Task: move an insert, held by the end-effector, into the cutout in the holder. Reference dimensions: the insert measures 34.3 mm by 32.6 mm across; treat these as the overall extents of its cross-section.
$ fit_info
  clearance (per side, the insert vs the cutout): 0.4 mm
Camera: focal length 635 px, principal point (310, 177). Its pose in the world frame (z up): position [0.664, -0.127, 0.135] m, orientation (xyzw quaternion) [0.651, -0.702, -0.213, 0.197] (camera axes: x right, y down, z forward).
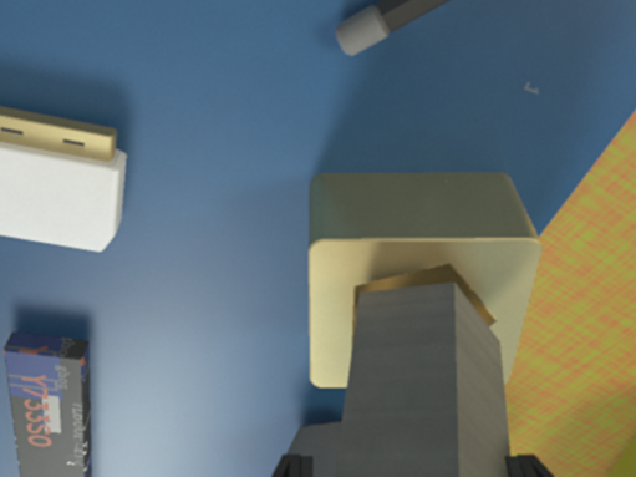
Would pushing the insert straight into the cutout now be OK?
No. Tilt the insert's tail end 10 degrees right, pivoting on its tip. Move the insert 1.8 mm farther from the camera. Then slide it straight in.
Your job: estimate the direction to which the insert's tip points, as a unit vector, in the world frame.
[0.04, -0.17, -0.99]
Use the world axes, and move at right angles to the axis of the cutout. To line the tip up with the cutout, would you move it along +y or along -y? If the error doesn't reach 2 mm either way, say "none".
none
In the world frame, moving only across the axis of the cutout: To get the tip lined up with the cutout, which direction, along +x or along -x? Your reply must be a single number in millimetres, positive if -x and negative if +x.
1.9
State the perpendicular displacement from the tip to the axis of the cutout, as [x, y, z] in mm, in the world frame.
[-1.9, 0.1, 0.0]
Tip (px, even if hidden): (420, 327)
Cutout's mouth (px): (417, 320)
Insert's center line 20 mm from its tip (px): (418, 402)
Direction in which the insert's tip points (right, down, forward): [0.16, -0.59, 0.79]
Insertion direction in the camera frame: [0.00, -0.55, 0.83]
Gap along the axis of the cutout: 4.0 mm
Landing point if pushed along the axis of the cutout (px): (418, 315)
